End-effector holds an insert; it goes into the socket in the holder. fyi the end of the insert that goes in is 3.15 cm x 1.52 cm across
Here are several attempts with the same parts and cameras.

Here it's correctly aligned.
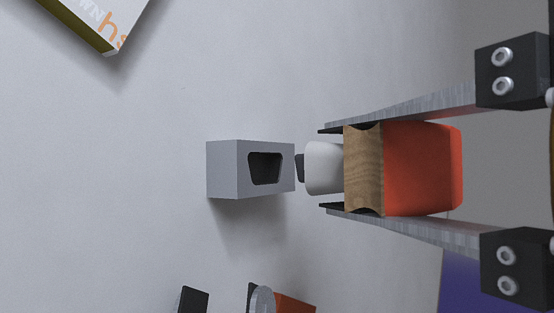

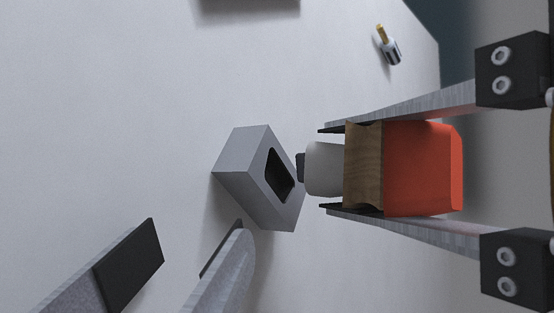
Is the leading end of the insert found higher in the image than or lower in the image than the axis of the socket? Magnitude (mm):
higher, 4.1 mm
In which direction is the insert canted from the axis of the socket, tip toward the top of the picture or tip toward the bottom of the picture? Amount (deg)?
up, 1 degree
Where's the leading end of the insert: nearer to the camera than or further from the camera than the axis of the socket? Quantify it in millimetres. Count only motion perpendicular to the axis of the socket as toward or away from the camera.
further, 5.5 mm
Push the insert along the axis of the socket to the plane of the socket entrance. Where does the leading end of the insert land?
(284, 170)

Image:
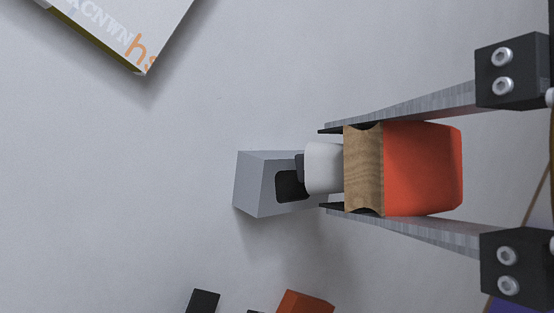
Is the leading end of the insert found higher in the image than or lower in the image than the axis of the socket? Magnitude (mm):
higher, 11.7 mm
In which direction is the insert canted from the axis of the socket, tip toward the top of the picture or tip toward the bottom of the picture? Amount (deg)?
down, 16 degrees
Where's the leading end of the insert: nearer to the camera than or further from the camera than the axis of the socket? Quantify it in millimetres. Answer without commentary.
nearer, 4.6 mm
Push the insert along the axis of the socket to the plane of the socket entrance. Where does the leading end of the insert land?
(297, 164)

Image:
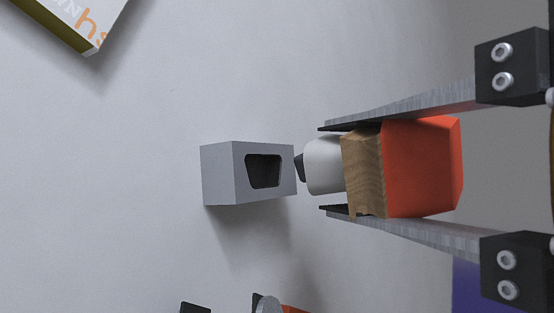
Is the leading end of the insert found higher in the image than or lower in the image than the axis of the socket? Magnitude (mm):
higher, 1.9 mm
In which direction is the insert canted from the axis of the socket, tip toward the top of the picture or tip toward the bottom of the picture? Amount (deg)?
up, 4 degrees
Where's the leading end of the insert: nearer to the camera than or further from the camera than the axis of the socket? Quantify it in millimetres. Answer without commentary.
further, 10.0 mm
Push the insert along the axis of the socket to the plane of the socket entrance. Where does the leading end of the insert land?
(275, 166)

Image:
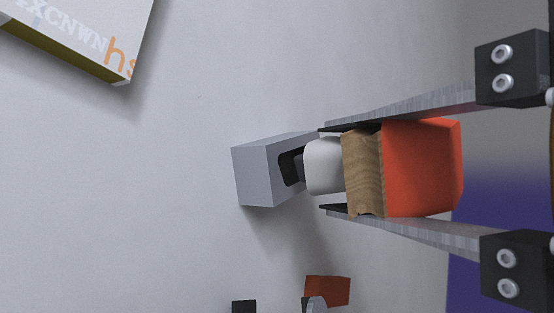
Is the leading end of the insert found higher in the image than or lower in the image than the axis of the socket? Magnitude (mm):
higher, 0.4 mm
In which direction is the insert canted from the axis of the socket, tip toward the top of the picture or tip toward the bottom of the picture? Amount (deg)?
0 degrees
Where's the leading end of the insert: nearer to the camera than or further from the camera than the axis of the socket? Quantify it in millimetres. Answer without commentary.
nearer, 0.4 mm
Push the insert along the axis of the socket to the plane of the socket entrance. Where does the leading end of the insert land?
(296, 164)

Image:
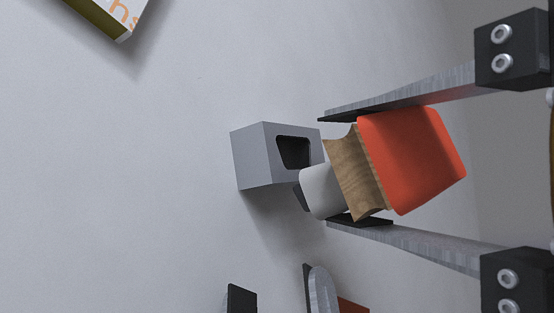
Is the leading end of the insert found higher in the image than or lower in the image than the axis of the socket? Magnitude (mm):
lower, 25.5 mm
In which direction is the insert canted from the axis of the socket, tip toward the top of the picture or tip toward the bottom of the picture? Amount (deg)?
down, 11 degrees
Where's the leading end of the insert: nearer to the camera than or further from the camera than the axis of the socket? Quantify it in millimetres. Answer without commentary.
0.0 mm
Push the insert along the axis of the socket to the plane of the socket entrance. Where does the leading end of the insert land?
(305, 197)

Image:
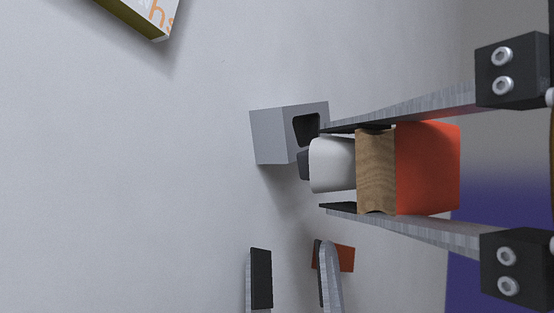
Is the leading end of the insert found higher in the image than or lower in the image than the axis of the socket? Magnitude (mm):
lower, 18.9 mm
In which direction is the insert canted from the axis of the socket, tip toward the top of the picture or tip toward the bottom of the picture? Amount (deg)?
up, 2 degrees
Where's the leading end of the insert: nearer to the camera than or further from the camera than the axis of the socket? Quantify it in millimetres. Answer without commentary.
nearer, 23.0 mm
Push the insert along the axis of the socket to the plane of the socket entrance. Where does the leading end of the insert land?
(289, 162)

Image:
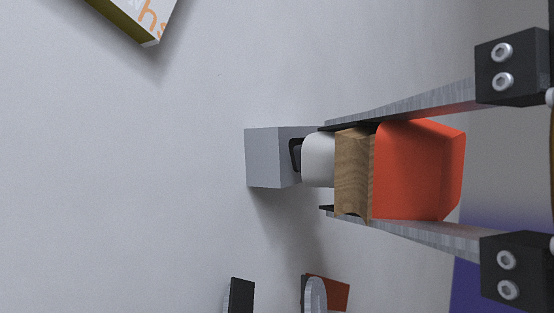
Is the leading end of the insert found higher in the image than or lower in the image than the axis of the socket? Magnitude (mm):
lower, 0.6 mm
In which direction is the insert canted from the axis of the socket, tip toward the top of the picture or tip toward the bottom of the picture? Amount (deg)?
up, 7 degrees
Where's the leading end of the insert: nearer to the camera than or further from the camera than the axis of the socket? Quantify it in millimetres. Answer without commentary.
nearer, 5.8 mm
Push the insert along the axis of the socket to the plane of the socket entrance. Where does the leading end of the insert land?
(300, 155)
